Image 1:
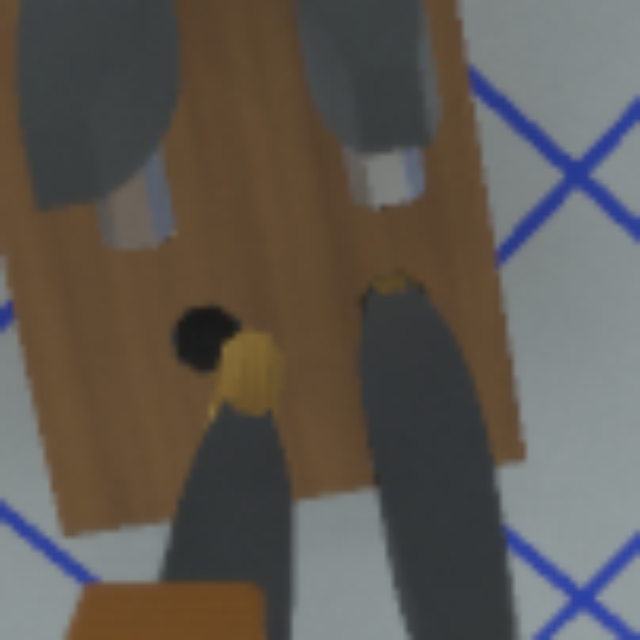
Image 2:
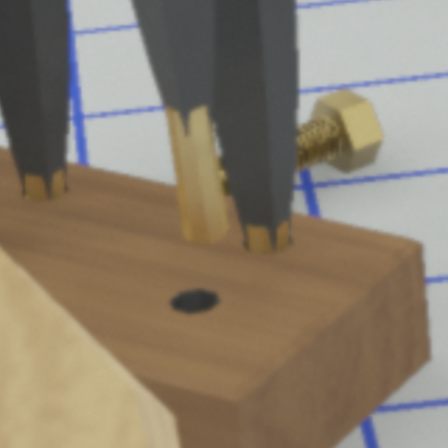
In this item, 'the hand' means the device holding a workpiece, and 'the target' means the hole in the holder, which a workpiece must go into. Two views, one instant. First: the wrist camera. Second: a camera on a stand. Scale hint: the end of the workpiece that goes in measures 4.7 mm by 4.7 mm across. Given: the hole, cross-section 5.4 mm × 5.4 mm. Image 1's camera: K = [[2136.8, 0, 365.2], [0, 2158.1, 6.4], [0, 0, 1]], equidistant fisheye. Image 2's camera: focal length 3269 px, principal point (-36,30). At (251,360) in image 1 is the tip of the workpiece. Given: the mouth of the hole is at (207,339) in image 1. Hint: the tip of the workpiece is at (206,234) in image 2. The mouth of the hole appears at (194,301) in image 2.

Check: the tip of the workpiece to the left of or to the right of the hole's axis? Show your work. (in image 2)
Leading end at (206,234), hole at (194,301)
Gap along the axis ≈ 6.9 mm
Pushed straight in, it lands at (211,287)
Its miss has a component of 18.3 px to the right
Scale that way ≈ 8.76 px/mm
Offset = 18.3 / 8.76 = 2.1 mm
Answer: right

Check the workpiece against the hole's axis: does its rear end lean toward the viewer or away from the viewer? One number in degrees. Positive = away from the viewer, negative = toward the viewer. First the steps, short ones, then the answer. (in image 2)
Leading end at (206,234)
20 mm back along its center line: (183,80)
If it were straight, that would be at (189,75)
The difference has a component of 3.3 px toward the viewer
At about 3.79 px/mm, that's 3.3 / 3.79 = 0.9 mm
Its rear end leans asin(0.9 / 20) = 3° that way, so its leading end points away from the viewer
Answer: -3

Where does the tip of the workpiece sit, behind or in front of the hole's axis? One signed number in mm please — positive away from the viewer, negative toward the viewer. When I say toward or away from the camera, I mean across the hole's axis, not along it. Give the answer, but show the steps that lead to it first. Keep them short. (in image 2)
Image 2: leading end at (206,234), hole at (194,301)
Image 1: leading end at (251,360), hole at (207,339)
Let g be the gap along the axis, d the offset away from image 2's camera, and s the offset to the right in image 2
s ≈ 2.1 mm
In image 2 it looks 7.4 mm out along the axis: 0.88 g + 0.48 d = 7.4
In image 1 it looks 1.4 mm out along the axis: 0.33 g - 0.71 d + 0.62 s = 1.4
Solving: g = 6.8 mm, d = 3.0 mm
Answer: 3.0

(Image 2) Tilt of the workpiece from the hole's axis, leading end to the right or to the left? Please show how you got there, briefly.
Leading end at (206,234)
20 mm back along its center line: (183,80)
If it were straight, that would be at (189,75)
The difference has a component of 6.7 px to the left
At about 9.0 px/mm, that's 6.7 / 9.0 = 0.7 mm
Its rear end leans asin(0.7 / 20) = 2° that way, so its leading end points to the right
Answer: right

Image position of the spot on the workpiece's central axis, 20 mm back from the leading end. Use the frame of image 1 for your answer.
(236,459)

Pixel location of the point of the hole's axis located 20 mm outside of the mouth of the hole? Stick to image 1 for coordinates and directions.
(203,430)

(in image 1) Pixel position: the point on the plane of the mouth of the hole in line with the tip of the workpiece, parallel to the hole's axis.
(250,331)
